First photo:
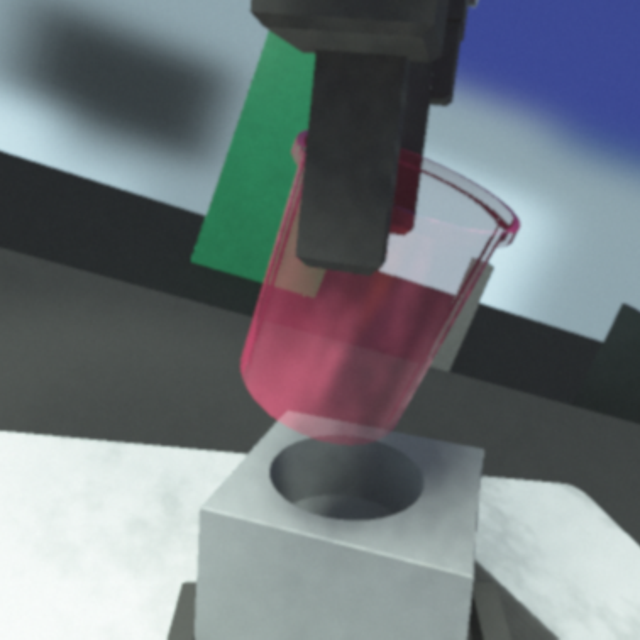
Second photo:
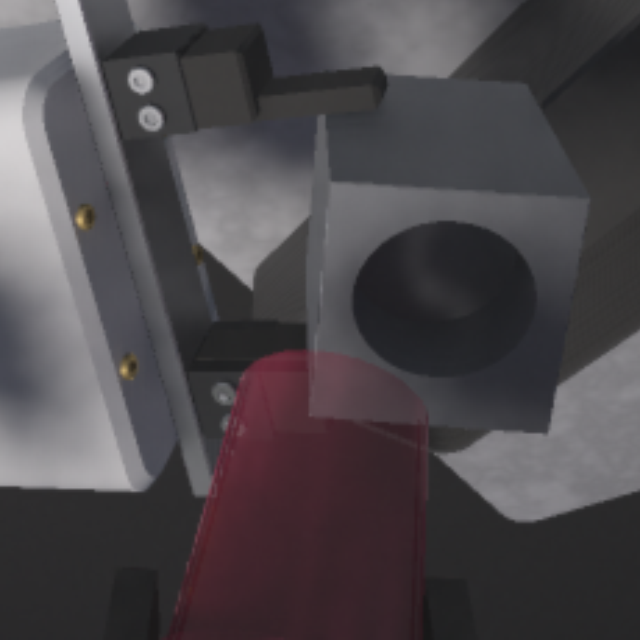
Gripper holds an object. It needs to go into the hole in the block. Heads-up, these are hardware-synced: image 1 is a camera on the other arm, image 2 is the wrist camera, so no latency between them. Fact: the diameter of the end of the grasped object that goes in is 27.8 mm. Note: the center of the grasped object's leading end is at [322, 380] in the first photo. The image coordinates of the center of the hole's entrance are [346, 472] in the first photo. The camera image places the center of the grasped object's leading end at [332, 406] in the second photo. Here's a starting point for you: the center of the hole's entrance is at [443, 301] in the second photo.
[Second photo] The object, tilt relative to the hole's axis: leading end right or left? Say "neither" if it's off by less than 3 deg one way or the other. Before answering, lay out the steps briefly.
Leading end at [332, 406]
20 mm back along its center line: [309, 552]
If it were straight, that would be at [338, 523]
The difference has a component of 35.1 px left
At about 7.77 px/mm, that's 35.1 / 7.77 = 4.5 mm
Its rear end leans asin(4.5 / 20) = 13° that way, so its leading end points right
=> Right
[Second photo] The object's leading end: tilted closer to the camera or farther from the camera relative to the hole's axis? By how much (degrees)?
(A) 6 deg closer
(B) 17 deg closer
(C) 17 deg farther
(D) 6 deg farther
B
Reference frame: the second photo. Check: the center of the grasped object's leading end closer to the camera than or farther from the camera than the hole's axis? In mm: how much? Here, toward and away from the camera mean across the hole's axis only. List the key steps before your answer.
The second photo: leading end at [332, 406], hole at [443, 301]
The first photo: leading end at [322, 380], hole at [346, 472]
Let g be the gap along the axis, d the offset away from the second photo's camera, and s the offset to the right in the second photo
s ≈ -19.9 mm
In the second photo it looks 11.1 mm out along the axis: 0.61 g + 0.79 d + 0.07 s = 11.1
In the first photo it looks 13.7 mm out along the axis: 0.87 g + 0.5 s = 13.7
Solving: g = 27.2 mm, d = -5.2 mm
=> 5.2 mm closer
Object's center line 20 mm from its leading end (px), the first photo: [365, 279]
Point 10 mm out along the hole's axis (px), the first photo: [350, 426]
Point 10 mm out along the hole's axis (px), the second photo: [453, 340]
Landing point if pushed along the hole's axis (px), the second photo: [325, 290]
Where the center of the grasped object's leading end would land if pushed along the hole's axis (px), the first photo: [312, 531]
